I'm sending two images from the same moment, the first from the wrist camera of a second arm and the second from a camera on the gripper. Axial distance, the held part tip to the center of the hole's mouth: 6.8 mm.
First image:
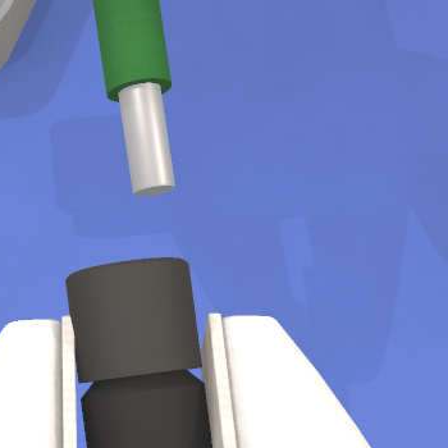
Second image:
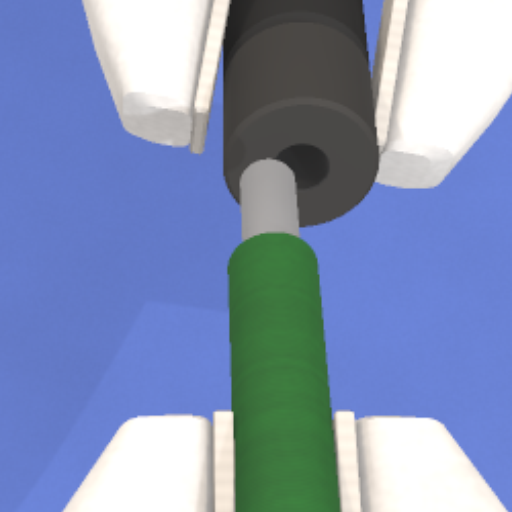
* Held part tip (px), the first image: (154, 190)
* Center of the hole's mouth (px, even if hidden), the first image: (126, 269)
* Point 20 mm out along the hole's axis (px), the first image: (101, 76)
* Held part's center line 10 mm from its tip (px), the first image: (139, 90)
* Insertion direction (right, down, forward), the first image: [0.13, 0.99, -0.01]
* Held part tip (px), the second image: (267, 180)
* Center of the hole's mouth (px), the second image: (300, 168)
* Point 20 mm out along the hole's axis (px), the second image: (309, 339)
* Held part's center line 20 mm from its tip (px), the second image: (278, 366)
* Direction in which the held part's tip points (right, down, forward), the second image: [0.00, -0.78, 0.63]
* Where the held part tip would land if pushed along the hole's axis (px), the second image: (266, 127)
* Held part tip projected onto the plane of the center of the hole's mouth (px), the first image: (163, 259)
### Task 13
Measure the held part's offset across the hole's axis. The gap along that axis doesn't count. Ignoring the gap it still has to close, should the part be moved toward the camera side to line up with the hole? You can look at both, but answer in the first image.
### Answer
No
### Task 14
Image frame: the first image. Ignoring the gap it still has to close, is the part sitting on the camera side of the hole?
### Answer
Yes
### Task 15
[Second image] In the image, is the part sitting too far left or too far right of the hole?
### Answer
Left
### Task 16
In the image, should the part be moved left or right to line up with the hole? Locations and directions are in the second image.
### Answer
Right
